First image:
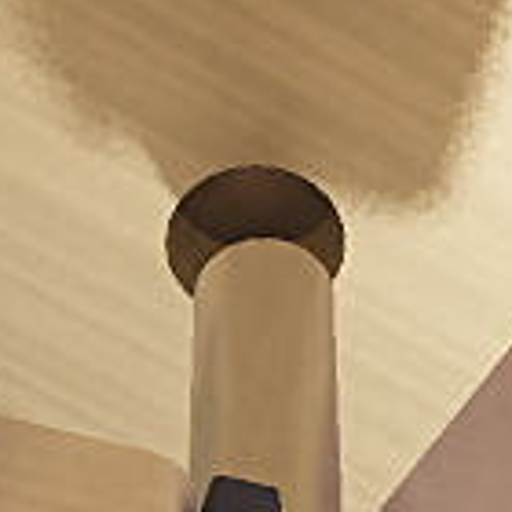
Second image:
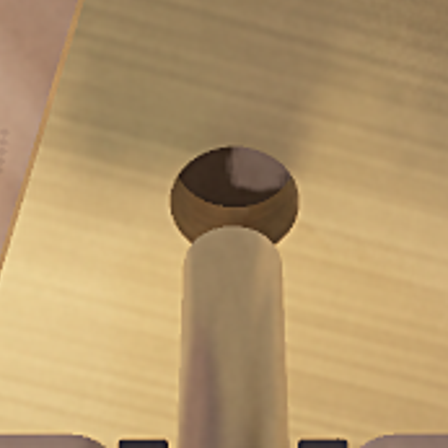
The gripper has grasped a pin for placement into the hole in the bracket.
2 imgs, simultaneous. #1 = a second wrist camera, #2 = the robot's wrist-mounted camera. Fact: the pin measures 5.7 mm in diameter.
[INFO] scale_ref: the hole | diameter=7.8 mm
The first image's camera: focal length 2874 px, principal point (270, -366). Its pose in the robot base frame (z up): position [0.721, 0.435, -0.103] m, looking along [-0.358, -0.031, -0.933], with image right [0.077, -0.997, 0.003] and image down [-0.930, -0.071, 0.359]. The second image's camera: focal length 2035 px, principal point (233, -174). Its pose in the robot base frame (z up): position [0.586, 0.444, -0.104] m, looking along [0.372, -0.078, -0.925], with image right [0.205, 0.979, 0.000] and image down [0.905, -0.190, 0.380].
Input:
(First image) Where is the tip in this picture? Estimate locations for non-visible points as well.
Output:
(264, 287)
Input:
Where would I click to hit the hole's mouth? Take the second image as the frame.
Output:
(234, 202)
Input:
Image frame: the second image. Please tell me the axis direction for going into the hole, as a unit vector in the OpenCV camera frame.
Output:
[0.00, -0.38, 0.92]
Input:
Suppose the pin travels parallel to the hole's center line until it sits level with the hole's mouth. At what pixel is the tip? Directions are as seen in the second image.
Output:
(232, 216)
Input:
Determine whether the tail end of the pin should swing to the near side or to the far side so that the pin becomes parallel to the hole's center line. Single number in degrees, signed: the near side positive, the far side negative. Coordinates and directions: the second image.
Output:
0
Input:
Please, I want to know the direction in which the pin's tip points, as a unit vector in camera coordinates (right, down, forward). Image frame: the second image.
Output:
[0.00, -0.38, 0.92]
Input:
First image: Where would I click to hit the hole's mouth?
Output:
(255, 243)
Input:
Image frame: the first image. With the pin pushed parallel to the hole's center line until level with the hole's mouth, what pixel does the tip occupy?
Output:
(264, 225)
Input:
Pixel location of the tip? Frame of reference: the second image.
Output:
(232, 260)
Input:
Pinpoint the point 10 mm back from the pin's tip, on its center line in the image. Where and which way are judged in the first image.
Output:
(264, 437)
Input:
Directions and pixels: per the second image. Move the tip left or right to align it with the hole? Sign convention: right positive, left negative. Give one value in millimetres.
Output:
+0.1
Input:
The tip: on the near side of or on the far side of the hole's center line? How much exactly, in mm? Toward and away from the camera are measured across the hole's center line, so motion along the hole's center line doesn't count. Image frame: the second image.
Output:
1.0 mm to the far side
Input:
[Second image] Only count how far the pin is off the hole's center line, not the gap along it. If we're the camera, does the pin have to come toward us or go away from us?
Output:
toward us
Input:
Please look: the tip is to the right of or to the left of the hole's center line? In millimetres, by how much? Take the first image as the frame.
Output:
0.4 mm right
